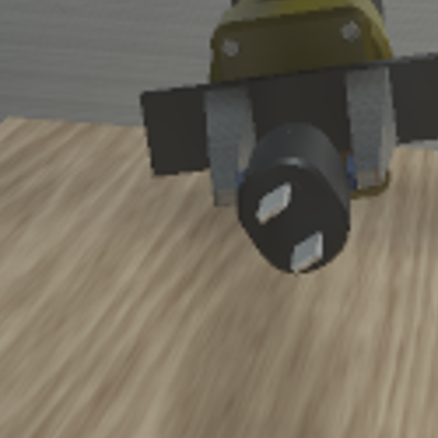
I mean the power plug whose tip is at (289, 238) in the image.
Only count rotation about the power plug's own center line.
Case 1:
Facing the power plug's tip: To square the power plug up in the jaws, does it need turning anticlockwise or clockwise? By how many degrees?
24.7 deg clockwise
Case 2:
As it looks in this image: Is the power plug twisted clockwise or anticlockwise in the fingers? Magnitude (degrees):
24.7 deg anticlockwise
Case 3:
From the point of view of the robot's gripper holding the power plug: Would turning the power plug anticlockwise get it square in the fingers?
yes
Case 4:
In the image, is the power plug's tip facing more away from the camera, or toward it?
toward
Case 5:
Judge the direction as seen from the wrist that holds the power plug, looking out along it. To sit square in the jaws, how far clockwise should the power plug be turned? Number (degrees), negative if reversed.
-24.7
